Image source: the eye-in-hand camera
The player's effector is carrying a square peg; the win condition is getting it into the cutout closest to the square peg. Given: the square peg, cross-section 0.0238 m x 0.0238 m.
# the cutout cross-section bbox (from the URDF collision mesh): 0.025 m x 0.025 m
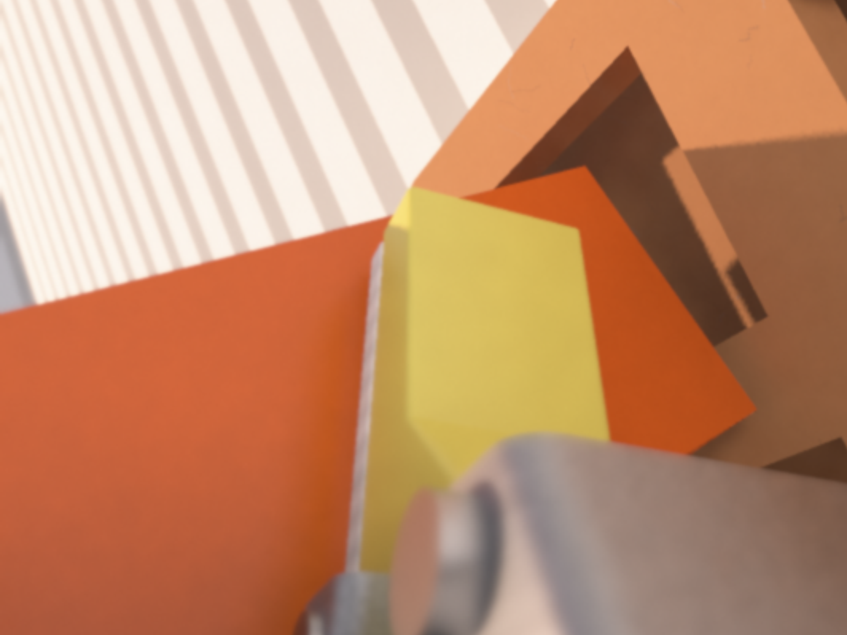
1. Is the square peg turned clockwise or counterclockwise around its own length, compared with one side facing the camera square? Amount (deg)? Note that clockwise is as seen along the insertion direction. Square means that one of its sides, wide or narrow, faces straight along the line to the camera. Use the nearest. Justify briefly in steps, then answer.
Across its tip, its midline runs from x=527, y=251 to x=665, y=459
Square to the camera, that would run from x=542, y=238 to x=647, y=468
So it's rolled about 13° counterclockwise
=> 13° counterclockwise
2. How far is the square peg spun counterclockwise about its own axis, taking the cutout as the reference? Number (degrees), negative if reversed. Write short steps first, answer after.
Across its tip, its midline runs from x=527, y=251 to x=665, y=459
Matched to the cutout, that would run from x=535, y=243 to x=656, y=465
So it's rolled about 7° counterclockwise
=> +7
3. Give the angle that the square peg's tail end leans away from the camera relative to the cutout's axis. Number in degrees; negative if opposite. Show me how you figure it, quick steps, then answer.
Tip at x=594, y=351
30 mm back along its center line: x=304, y=482
If it were straight, that would be at x=278, y=456
The difference has a component of 15.6 px closer to the camera
At about 5.23 px/mm, that's 15.6 / 5.23 = 3.0 mm
Its tail end leans asin(3.0 / 30) = 6° that way, so its tip points farther from the camera
=> -6
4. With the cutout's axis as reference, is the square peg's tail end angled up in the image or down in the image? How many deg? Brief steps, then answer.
Tip at x=594, y=351
30 mm back along its center line: x=304, y=482
If it were straight, that would be at x=278, y=456
The difference has a component of 29.9 px down in the image
At about 14.64 px/mm, that's 29.9 / 14.64 = 2.0 mm
Its tail end leans asin(2.0 / 30) = 4° that way, so its tip points up in the image
=> 4° down
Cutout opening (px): x=608, y=244
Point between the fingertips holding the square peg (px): x=394, y=359
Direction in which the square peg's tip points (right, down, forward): [0.72, -0.23, 0.66]
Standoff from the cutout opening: 3.6 mm
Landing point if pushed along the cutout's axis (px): x=623, y=341
